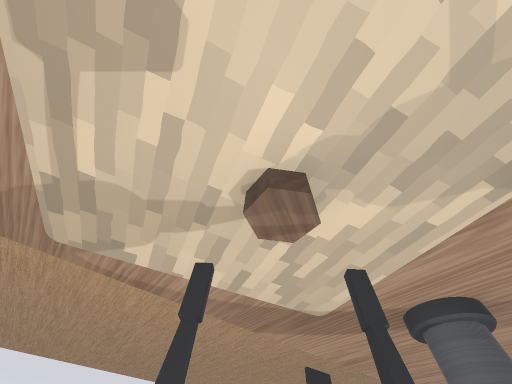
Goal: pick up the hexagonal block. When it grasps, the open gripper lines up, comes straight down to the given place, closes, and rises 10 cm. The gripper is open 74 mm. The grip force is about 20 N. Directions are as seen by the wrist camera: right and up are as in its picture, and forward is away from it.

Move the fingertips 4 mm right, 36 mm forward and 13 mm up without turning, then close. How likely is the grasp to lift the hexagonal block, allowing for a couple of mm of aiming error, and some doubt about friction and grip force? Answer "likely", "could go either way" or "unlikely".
could go either way

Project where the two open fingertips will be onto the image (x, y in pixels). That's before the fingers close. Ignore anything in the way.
(228, 231) and (328, 235)
